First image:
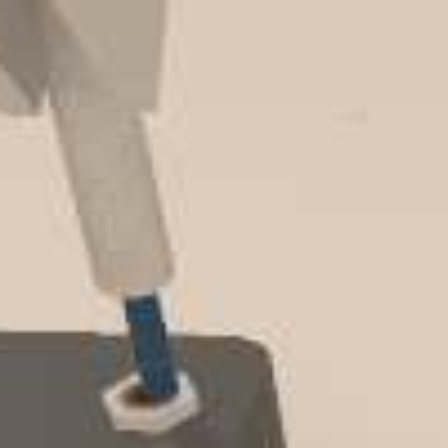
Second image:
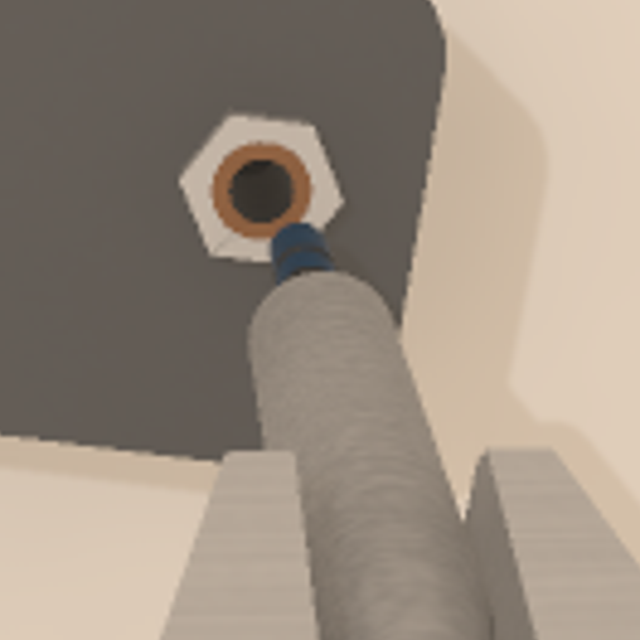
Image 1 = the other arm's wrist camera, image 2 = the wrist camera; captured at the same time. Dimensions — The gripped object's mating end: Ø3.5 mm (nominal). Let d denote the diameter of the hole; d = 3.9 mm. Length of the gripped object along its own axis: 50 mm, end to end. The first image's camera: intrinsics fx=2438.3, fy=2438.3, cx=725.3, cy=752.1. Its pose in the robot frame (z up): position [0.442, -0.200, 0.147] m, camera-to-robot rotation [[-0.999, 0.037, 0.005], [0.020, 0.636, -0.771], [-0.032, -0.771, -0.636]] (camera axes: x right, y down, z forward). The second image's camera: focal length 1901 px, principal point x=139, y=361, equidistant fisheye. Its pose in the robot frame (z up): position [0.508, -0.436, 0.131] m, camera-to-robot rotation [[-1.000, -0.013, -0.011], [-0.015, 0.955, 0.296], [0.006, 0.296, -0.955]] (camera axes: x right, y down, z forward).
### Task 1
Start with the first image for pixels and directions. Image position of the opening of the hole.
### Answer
x=149, y=394

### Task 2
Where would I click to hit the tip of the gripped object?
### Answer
x=162, y=393

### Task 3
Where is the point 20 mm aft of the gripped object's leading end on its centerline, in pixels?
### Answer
x=121, y=220

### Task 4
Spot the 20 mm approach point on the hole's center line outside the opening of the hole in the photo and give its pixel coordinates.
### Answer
x=111, y=213

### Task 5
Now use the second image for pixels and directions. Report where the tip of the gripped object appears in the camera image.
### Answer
x=297, y=247

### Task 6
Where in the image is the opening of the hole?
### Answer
x=261, y=191

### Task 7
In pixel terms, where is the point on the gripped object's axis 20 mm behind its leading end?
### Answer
x=334, y=387

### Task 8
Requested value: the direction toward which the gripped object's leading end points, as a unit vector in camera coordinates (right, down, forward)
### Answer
[-0.01, -0.40, 0.92]

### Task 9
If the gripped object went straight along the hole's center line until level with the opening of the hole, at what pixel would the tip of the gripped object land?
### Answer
x=295, y=240

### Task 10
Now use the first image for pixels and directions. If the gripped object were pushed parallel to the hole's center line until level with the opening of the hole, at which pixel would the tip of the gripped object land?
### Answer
x=165, y=409

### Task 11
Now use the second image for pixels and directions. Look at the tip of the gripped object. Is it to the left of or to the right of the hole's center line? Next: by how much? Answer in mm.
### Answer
2.1 mm right

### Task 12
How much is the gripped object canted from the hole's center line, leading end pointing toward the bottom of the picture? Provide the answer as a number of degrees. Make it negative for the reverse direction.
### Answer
-6

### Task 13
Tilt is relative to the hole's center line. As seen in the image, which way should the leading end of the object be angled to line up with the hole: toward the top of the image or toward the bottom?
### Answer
bottom

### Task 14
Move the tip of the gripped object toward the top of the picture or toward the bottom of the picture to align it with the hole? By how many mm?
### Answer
3.0 mm up

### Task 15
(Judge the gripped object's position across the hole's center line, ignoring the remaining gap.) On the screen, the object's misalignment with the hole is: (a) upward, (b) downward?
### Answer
(b) downward

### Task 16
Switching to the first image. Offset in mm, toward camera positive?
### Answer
3.4 mm
